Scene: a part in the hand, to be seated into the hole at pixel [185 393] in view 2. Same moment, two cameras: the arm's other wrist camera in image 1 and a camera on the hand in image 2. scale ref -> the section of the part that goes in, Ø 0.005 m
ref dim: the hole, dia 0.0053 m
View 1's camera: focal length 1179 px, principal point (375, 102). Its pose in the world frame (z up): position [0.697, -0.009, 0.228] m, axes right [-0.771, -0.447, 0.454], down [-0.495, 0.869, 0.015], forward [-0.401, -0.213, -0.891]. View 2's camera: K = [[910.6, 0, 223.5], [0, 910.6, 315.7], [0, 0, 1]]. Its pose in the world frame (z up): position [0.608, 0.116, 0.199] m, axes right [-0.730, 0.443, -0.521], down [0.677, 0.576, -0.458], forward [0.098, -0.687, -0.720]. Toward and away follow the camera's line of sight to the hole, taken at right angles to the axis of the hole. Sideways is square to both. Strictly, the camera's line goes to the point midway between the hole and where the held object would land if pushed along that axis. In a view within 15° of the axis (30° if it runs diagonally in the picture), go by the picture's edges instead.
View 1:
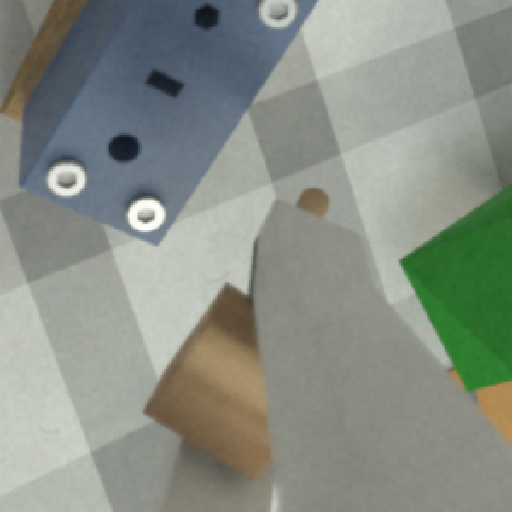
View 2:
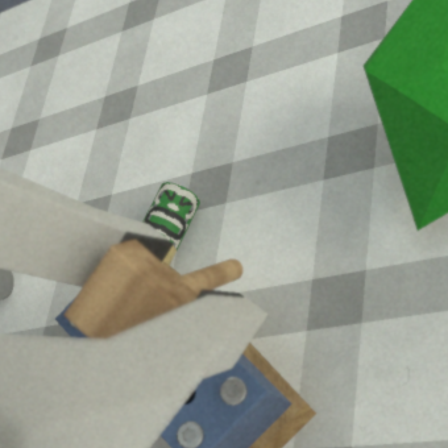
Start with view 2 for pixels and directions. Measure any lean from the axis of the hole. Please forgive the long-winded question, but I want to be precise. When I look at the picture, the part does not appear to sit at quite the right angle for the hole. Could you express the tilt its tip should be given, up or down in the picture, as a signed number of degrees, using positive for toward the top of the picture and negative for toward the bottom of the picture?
-21.2°

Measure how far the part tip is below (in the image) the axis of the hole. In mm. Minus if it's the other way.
-30.2

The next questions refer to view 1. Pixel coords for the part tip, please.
(314, 200)

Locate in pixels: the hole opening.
(124, 148)

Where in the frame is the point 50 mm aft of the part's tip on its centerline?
(241, 379)

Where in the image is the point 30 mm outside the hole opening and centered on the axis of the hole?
(135, 243)

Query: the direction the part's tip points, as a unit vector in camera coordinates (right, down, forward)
[0.13, -0.36, 0.92]

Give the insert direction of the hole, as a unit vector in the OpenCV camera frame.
[-0.24, -0.40, 0.88]

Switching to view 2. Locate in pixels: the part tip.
(233, 269)

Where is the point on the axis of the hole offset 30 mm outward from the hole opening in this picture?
(141, 378)

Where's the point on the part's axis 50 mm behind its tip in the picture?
(133, 306)

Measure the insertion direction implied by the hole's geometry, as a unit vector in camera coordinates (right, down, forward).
[0.26, 0.18, 0.95]

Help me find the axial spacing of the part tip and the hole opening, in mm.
9.4 mm

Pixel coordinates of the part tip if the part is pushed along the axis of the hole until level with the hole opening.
(243, 278)

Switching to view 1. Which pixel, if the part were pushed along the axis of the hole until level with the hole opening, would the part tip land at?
(304, 173)
